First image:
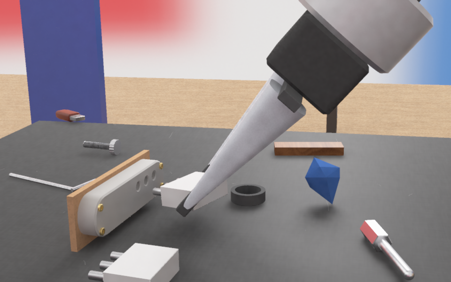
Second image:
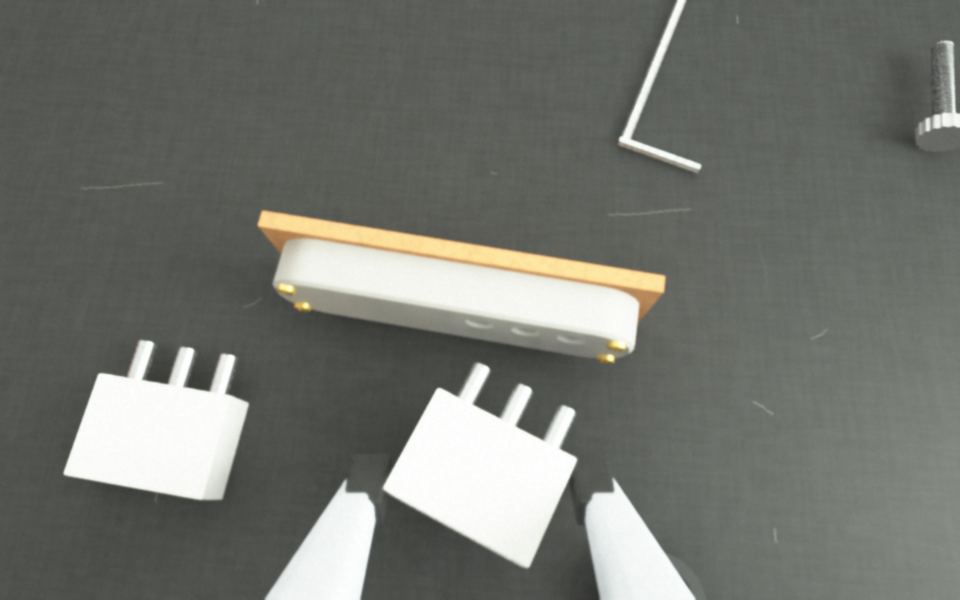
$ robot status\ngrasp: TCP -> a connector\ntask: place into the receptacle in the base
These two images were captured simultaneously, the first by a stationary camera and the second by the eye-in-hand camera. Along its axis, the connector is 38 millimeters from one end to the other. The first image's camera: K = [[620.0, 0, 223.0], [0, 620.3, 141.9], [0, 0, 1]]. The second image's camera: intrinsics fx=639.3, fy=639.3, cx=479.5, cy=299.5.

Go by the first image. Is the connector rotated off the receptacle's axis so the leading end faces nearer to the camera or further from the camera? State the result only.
further
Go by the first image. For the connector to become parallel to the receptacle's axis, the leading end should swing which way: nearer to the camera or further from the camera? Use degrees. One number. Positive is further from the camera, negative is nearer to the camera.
-17.4
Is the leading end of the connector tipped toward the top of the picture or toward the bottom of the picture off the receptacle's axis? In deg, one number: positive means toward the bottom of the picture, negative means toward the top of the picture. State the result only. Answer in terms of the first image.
-1.5
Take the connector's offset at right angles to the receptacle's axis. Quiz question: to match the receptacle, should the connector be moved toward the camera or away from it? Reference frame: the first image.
Toward it
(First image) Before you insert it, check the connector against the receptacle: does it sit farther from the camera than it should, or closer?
Farther
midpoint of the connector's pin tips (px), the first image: (166, 186)
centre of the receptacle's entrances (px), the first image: (146, 180)
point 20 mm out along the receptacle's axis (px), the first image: (173, 183)
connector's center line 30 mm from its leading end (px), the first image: (201, 191)
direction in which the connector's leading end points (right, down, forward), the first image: [-0.80, -0.07, 0.59]
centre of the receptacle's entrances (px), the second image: (525, 331)
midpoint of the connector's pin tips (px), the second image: (524, 388)
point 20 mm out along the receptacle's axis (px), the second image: (512, 408)
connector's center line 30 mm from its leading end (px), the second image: (470, 497)
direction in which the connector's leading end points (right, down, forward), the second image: [0.45, -0.82, 0.34]
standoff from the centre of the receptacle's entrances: 13.9 mm
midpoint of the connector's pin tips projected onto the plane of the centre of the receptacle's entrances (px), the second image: (532, 336)
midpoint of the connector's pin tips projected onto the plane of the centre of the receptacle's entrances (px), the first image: (148, 184)
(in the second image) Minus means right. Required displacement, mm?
2.0 mm
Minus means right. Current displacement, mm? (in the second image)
-2.0 mm
